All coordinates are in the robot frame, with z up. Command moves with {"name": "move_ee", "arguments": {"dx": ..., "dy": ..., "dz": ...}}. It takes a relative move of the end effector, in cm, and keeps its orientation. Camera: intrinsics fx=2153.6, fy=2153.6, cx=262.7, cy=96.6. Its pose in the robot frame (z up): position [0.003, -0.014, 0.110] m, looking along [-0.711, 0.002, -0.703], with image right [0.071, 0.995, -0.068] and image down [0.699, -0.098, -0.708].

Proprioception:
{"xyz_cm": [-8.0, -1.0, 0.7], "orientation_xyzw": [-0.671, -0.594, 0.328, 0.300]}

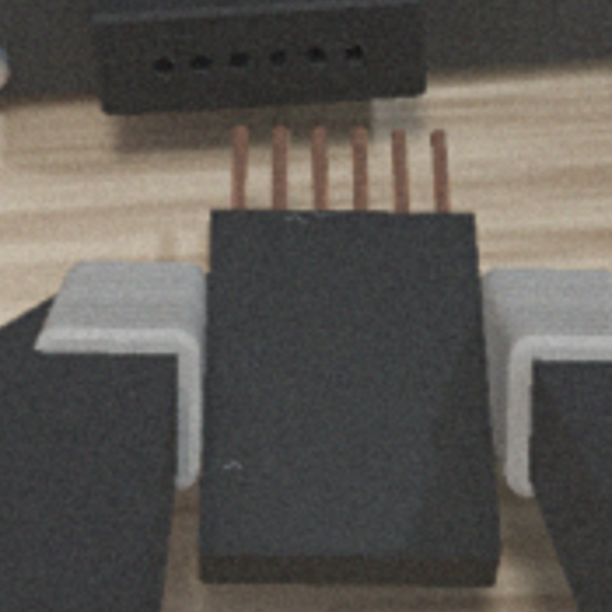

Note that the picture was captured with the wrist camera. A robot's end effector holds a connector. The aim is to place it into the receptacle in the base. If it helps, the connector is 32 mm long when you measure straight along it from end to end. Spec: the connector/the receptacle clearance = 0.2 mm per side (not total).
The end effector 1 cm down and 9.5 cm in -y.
{"name": "move_ee", "arguments": {"dx": 0.0, "dy": -9.5, "dz": -1.0}}
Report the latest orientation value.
[-0.671, -0.594, 0.328, 0.300]
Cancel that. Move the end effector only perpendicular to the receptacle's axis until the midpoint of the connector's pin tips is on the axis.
{"name": "move_ee", "arguments": {"dx": 0.0, "dy": -0.5, "dz": 0.1}}
